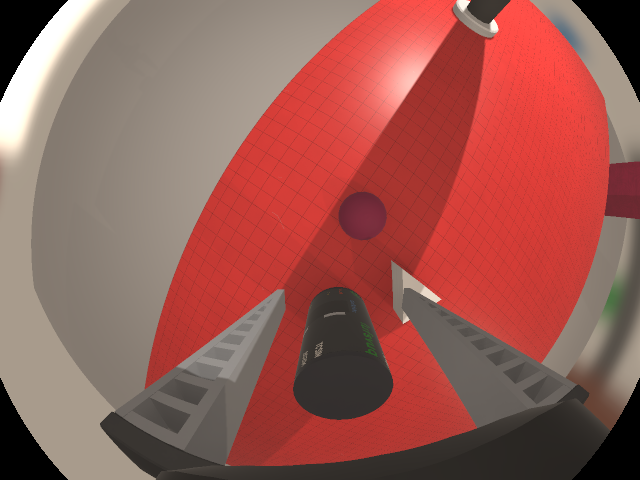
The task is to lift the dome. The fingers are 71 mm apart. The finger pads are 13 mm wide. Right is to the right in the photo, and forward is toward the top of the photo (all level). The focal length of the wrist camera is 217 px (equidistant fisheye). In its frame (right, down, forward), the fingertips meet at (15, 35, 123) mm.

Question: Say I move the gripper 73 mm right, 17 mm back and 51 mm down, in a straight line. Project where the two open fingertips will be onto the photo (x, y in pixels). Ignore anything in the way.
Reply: (383, 294) and (454, 289)

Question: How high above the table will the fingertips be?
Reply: 56 mm

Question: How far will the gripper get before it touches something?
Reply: All the way

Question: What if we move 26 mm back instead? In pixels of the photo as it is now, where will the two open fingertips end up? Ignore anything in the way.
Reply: (287, 336) and (397, 334)

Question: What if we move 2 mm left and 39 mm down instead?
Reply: (292, 279) and (384, 279)

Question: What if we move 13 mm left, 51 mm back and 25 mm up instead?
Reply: (262, 387) and (380, 389)

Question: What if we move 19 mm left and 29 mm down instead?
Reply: (267, 283) and (365, 284)

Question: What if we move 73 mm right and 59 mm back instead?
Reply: (392, 372) and (472, 356)

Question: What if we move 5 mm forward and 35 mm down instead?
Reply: (293, 274) and (388, 274)

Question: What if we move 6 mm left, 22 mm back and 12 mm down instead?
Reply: (280, 321) and (384, 320)
